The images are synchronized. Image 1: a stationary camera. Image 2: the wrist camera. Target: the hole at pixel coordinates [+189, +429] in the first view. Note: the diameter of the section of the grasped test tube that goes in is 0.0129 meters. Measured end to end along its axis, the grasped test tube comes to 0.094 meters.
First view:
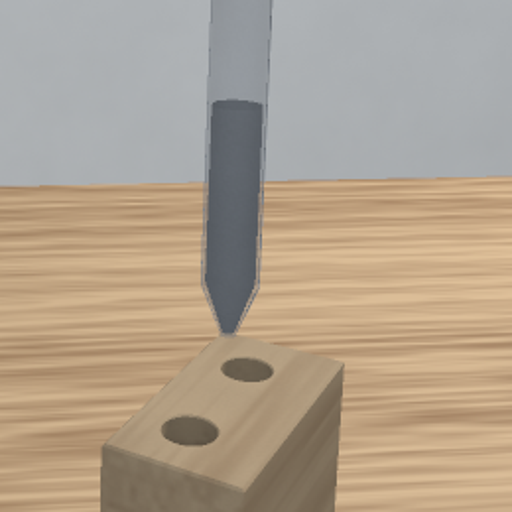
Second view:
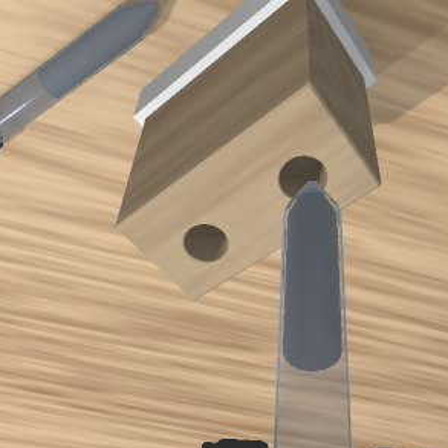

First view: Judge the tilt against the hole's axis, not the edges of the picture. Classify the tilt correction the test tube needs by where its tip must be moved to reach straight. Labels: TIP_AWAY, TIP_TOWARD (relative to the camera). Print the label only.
TIP_AWAY
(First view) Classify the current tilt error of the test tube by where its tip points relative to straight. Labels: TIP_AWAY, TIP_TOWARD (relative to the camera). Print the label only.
TIP_TOWARD
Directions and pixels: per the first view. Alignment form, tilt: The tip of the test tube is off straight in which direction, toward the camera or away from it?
The tip is off straight by 3° toward the camera.
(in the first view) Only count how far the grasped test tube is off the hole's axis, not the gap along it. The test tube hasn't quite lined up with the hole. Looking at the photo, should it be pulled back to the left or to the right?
It should be pulled back to the left.
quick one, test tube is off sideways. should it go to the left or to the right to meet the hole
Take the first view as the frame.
to the left
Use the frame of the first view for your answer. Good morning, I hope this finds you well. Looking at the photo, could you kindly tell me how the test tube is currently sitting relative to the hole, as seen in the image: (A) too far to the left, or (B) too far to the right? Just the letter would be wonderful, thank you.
B
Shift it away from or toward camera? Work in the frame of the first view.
Away
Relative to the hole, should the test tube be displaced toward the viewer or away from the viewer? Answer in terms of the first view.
Away from the viewer
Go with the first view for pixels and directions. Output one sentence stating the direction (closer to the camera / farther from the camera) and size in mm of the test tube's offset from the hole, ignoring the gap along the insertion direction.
The test tube is 15.4 mm closer to the camera.
